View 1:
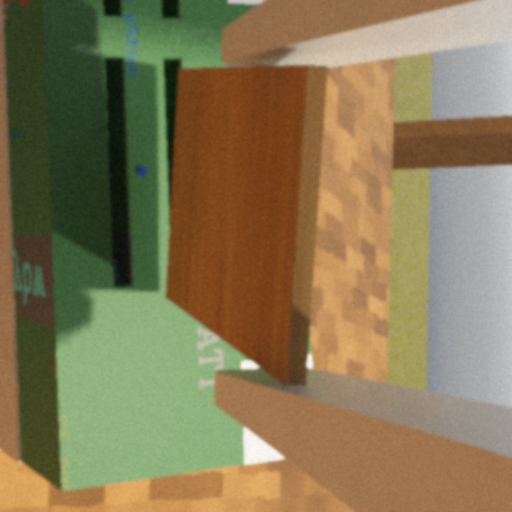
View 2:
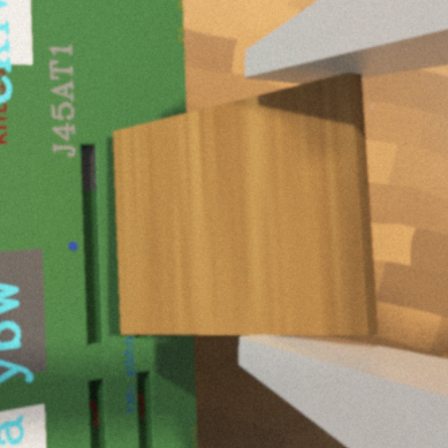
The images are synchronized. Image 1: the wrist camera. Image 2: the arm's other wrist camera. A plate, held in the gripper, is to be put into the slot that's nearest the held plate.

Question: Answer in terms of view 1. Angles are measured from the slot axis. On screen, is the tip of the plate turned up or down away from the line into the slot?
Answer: up

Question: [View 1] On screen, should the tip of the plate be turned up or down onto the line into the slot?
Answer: down
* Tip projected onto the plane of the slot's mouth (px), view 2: (103, 230)
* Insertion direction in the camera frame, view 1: [-0.40, 0.00, 0.91]
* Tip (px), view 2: (122, 231)
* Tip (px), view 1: (179, 184)
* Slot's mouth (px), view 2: (91, 244)

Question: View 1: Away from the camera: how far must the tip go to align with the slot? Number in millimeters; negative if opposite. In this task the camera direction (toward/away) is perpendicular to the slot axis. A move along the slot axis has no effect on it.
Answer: 3

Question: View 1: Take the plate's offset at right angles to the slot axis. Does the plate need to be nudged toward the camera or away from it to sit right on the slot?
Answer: Away from it
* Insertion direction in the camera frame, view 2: [-0.57, 0.00, 0.82]
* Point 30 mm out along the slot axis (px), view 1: (241, 165)
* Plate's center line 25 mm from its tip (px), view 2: (195, 222)
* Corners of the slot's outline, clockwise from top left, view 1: (164, 58), (180, 58), (189, 280), (172, 281)

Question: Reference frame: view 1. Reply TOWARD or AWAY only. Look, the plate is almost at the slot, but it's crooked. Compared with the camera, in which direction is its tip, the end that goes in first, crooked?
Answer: AWAY

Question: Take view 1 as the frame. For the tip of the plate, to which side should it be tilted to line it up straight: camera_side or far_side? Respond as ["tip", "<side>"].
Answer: ["tip", "camera_side"]
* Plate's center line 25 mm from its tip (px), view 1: (215, 196)
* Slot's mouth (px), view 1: (176, 169)
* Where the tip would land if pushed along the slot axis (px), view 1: (162, 184)
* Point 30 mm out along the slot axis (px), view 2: (159, 251)
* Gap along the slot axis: 9 mm

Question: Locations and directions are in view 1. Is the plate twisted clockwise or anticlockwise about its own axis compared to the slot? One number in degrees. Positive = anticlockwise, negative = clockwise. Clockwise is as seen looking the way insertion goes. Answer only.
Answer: -4

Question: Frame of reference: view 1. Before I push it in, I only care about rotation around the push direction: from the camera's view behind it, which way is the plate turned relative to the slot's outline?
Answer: Clockwise
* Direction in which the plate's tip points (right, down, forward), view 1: [-0.26, -0.10, 0.96]
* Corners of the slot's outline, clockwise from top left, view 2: (81, 144), (95, 144), (102, 342), (88, 344)
